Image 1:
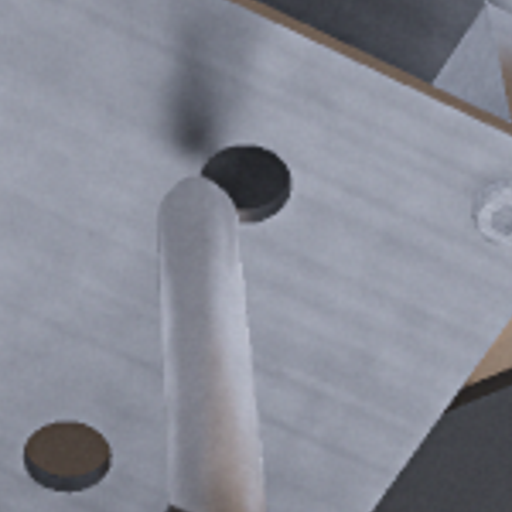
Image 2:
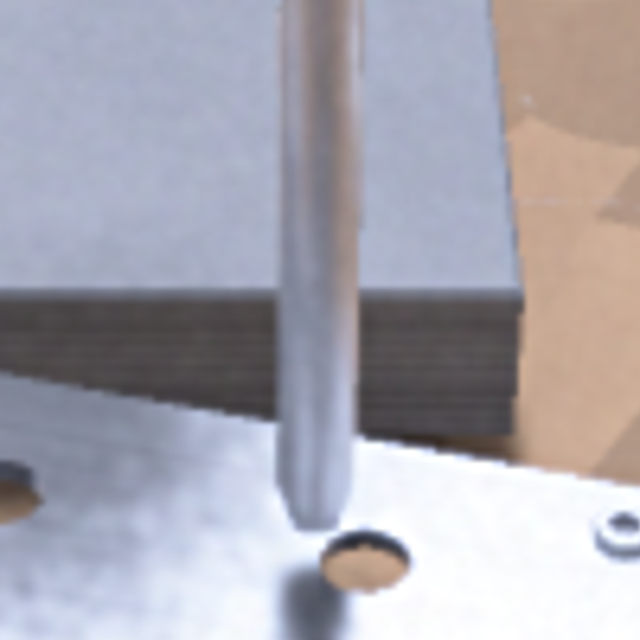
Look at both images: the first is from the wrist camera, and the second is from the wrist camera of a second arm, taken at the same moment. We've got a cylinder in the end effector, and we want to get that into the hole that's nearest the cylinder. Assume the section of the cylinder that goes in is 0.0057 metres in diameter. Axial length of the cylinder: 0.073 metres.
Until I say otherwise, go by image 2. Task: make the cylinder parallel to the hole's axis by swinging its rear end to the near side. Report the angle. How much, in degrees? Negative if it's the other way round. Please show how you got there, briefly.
If it were straight, the cylinder would be seen about 46° from end-on
It's seen about 54° from end-on
Its rear end leans 54 - 46 = 8° to the far side, so its leading end points to the near side
=> 8
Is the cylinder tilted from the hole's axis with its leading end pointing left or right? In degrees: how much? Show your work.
Leading end at [315, 521]
30 mm back along its center line: [320, 166]
If it were straight, that would be at [326, 201]
The difference has a component of 8.0 px left
At about 14.62 px/mm, that's 8.0 / 14.62 = 0.5 mm
Its rear end leans asin(0.5 / 30) = 1° that way, so its leading end points right
=> Right, 1°
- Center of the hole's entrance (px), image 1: [245, 184]
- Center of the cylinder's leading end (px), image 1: [195, 198]
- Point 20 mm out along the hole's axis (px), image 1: [252, 342]
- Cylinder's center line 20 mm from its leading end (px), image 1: [204, 325]
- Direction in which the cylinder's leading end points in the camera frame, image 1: [-0.03, -0.35, 0.94]
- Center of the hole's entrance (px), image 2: [366, 561]
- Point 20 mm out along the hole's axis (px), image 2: [376, 356]
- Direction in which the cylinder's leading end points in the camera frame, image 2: [0.00, 0.85, 0.53]
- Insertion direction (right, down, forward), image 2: [-0.02, 0.77, 0.64]
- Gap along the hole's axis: 3.8 mm
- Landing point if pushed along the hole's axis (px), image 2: [313, 558]
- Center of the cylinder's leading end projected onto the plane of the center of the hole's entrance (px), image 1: [194, 170]
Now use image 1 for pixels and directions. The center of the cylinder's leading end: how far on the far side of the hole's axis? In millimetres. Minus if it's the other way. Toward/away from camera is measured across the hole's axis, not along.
-1.3
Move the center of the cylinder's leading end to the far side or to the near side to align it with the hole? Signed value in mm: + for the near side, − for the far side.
-1.3
